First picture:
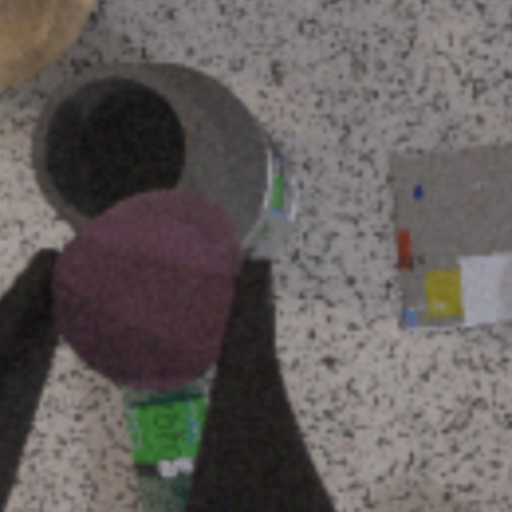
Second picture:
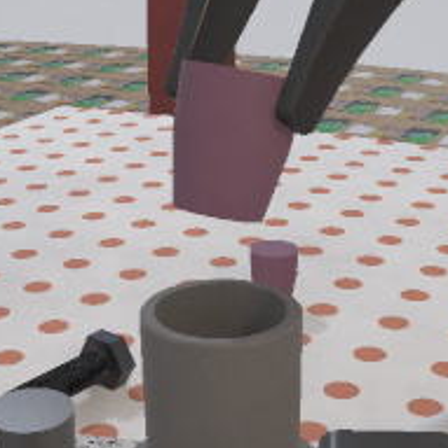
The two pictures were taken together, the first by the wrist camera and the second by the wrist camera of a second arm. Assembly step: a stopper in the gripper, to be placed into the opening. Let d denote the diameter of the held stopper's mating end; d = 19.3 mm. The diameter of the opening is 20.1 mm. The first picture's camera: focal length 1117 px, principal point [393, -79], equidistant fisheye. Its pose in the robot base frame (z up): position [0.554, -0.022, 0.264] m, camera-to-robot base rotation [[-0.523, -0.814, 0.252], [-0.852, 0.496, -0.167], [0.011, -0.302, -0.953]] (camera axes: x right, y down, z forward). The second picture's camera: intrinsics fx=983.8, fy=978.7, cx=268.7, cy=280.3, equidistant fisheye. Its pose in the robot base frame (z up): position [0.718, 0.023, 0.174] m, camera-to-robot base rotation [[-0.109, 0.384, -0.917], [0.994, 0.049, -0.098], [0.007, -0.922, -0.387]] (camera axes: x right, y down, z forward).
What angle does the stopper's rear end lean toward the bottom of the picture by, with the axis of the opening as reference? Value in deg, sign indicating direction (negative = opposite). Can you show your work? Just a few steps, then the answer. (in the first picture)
Leading end at [182, 245]
20 mm back along its center line: [149, 293]
If it were straight, that would be at [150, 241]
The difference has a component of 52.0 px toward the bottom of the picture
At about 9.09 px/mm, that's 52.0 / 9.09 = 5.7 mm
Its rear end leans asin(5.7 / 20) = 17° that way, so its leading end points toward the top of the picture
Answer: +17
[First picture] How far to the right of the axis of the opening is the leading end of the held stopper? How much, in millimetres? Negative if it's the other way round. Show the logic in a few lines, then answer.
Leading end at [182, 245], opening at [114, 149]
Gap along the axis ≈ 9.4 mm
Pushed straight in, it lands at [194, 246]
Its miss has a component of 83.5 px right
Scale that way ≈ 7.21 px/mm
Offset = 83.5 / 7.21 = 11.6 mm
Answer: +11.6
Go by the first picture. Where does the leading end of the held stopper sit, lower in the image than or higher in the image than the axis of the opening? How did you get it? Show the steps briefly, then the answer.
Leading end at [182, 245], opening at [114, 149]
Gap along the axis ≈ 9.4 mm
Pushed straight in, it lands at [194, 246]
Its miss has a component of 94.1 px toward the bottom of the picture
Scale that way ≈ 7.32 px/mm
Offset = 94.1 / 7.32 = 12.9 mm
Answer: lower
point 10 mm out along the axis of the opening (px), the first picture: [96, 141]
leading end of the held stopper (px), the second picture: [217, 213]
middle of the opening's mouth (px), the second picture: [220, 309]
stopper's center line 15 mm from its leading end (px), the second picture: [234, 122]
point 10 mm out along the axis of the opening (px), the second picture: [220, 247]
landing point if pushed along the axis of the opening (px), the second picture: [217, 266]
